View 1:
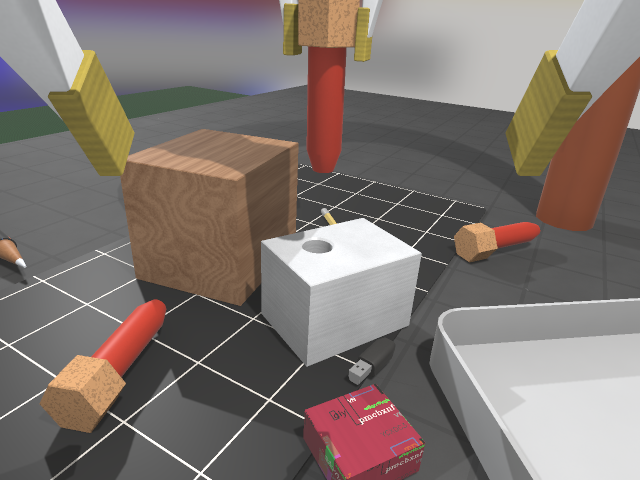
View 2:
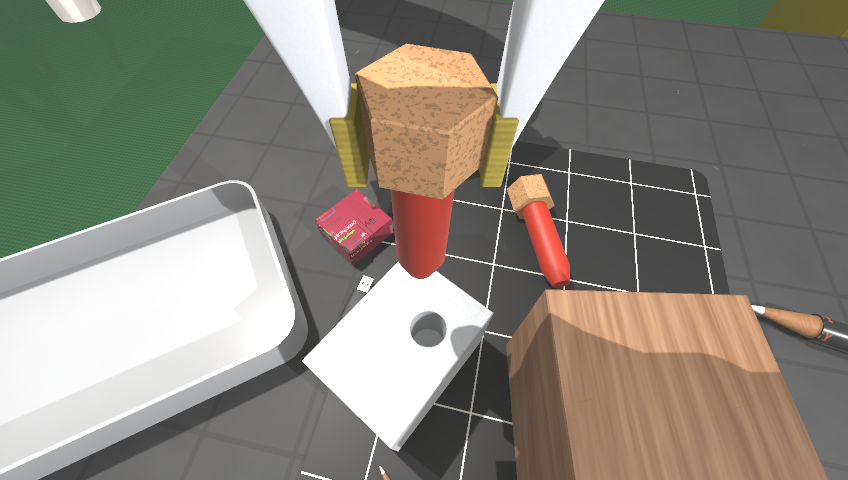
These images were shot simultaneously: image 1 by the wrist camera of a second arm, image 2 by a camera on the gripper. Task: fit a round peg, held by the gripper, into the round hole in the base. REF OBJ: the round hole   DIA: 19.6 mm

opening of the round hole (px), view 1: [317, 245]
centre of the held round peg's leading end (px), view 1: [323, 169]
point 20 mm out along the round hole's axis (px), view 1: [319, 216]
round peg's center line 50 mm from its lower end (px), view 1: [326, 76]
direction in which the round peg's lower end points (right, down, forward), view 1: [-0.03, 0.89, 0.46]
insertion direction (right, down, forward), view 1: [-0.05, 0.89, 0.45]
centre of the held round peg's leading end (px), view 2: [420, 266]
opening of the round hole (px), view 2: [428, 327]
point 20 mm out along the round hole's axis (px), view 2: [428, 315]
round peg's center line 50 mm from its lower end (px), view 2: [422, 189]
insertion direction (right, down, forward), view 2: [0.00, 0.51, 0.86]
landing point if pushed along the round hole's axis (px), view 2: [421, 310]
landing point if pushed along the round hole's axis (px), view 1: [318, 252]

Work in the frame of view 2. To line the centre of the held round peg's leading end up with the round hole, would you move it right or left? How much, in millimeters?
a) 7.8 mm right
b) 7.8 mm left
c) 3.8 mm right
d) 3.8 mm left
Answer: c

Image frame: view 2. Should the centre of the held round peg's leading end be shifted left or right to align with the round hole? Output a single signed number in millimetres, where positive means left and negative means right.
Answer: -3.8

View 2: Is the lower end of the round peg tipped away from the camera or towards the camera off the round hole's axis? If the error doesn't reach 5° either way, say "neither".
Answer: neither

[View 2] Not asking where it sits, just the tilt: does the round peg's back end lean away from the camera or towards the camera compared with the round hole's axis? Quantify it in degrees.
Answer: away, 1.0°

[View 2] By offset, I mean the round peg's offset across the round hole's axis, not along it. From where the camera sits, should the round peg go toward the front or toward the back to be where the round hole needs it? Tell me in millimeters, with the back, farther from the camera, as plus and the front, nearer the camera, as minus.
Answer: -9.4 mm

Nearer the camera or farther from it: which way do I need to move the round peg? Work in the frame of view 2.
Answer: Nearer the camera.

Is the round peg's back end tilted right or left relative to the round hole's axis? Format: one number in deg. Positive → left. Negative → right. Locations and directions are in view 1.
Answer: +1.3

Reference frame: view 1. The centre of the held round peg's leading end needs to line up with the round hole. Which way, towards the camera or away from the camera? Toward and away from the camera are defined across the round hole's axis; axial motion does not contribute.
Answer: away

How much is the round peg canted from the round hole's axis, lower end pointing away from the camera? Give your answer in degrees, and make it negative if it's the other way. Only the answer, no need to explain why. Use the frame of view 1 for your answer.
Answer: +0.6
